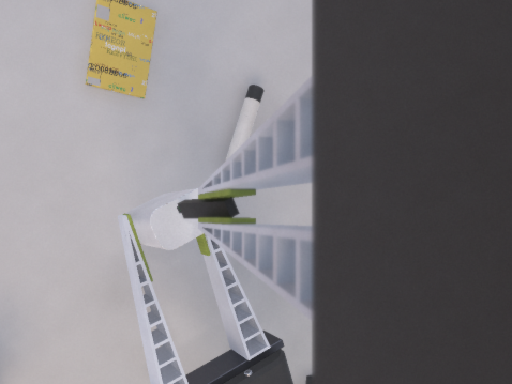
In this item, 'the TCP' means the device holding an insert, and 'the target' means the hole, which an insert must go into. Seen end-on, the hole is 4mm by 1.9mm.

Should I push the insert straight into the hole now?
Yes. It's lined up and straight, so push it straight in.
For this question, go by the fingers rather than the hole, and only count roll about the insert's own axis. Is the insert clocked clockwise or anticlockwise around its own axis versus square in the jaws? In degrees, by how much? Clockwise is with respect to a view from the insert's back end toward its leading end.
Hard to tell from this view: somewhere between 2.0° anticlockwise and 40.0° anticlockwise. I'd look again from closer, or from another side.
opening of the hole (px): (179, 209)
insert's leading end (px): (181, 209)
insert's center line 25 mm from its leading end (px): (200, 208)
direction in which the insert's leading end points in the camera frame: [-0.42, -0.01, 0.91]
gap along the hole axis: 2.5 mm
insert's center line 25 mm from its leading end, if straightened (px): (200, 208)
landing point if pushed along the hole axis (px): (179, 209)
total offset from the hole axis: 0.1 mm
